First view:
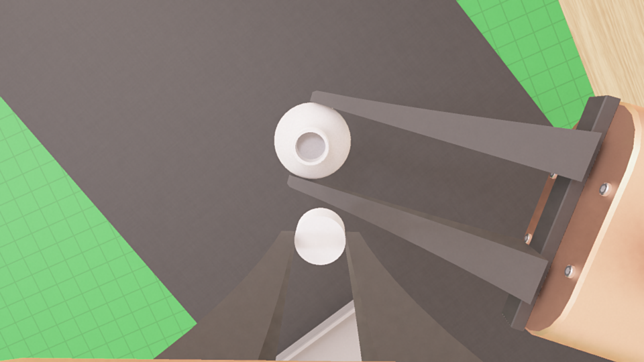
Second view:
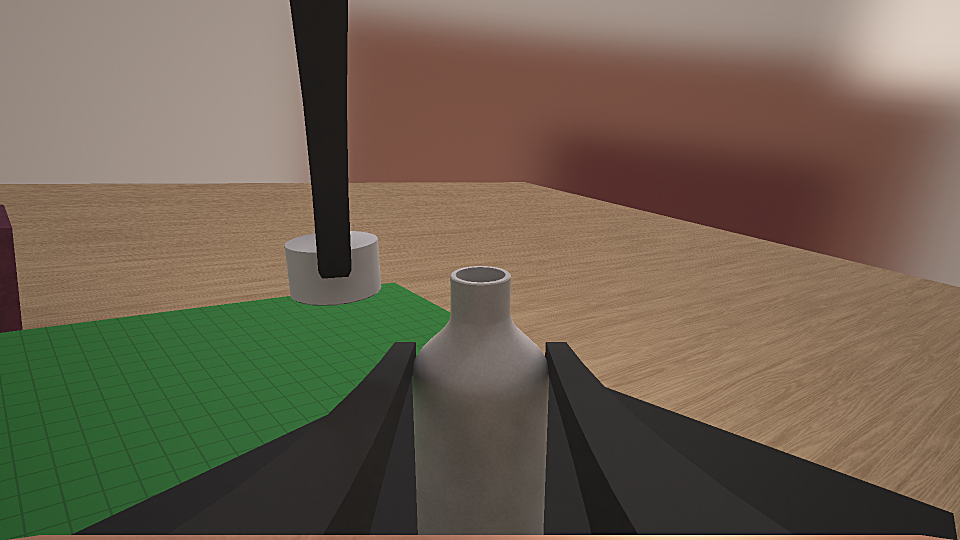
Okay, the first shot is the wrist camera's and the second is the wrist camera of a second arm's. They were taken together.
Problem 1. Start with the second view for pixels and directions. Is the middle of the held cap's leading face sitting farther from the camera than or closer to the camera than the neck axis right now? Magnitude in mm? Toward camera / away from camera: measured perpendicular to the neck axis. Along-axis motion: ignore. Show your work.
Leading end at (336, 291), neck at (480, 274)
Gap along the axis ≈ 0.4 mm
Pushed straight on, it lands at (336, 292)
Its miss has a component of 13.1 px closer to the camera
Scale that way ≈ 1.35 px/mm
Offset = 13.1 / 1.35 = 9.7 mm
=> closer, 9.7 mm

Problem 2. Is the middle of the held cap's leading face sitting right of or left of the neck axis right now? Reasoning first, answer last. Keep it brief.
Leading end at (336, 291), neck at (480, 274)
Gap along the axis ≈ 0.4 mm
Pushed straight on, it lands at (336, 292)
Its miss has a component of 144.1 px left
Scale that way ≈ 4.3 px/mm
Offset = 144.1 / 4.3 = 33.5 mm
=> left
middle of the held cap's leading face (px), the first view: (320, 230)
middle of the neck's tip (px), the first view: (310, 147)
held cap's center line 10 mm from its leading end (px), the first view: (320, 239)
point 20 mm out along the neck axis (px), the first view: (308, 153)
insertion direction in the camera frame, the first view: [0.01, -0.19, 0.98]
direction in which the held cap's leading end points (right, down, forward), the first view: [0.03, -0.20, 0.98]
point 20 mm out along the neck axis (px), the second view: (480, 193)
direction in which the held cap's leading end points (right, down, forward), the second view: [0.02, 0.96, 0.28]
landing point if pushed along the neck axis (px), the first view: (320, 230)

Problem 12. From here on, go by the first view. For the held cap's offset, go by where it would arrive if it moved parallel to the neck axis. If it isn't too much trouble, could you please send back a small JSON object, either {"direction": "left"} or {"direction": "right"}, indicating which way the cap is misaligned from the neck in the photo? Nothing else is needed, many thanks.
{"direction": "right"}

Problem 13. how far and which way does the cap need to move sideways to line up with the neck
4.1 mm left

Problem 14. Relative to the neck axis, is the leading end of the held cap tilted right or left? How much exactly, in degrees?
right, 1°
